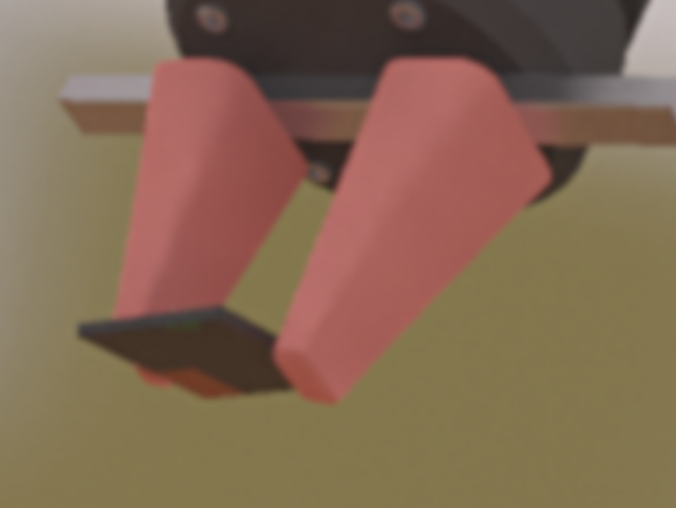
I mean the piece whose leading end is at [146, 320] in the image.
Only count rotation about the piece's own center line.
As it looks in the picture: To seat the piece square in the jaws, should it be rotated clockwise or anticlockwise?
clockwise
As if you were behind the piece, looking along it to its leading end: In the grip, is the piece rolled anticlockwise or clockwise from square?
clockwise
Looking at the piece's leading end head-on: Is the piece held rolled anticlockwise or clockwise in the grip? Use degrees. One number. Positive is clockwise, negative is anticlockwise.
-10
